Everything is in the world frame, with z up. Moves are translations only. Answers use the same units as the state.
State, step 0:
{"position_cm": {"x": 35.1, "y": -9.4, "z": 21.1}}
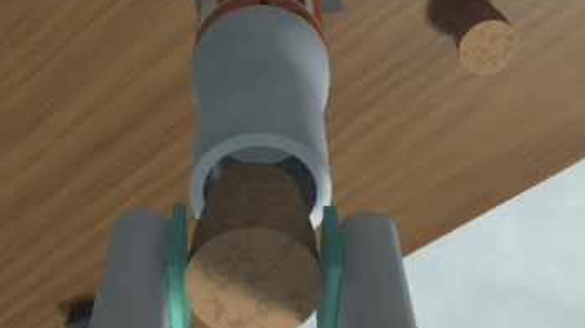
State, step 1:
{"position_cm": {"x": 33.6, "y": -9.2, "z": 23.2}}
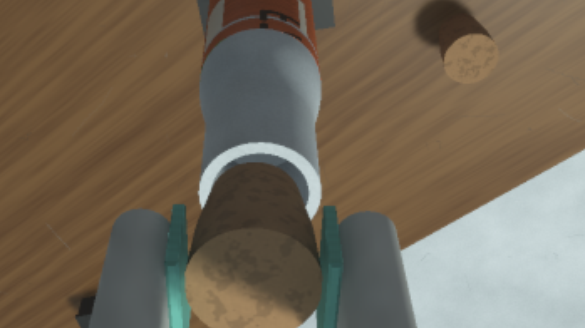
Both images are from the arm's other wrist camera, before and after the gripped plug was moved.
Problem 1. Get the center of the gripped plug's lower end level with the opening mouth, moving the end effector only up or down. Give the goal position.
{"x": 33.6, "y": -9.2, "z": 21.0}
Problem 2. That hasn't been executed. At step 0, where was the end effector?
{"x": 35.1, "y": -9.4, "z": 21.1}
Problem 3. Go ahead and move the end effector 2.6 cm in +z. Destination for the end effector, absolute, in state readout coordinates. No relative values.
{"x": 33.6, "y": -9.2, "z": 25.8}
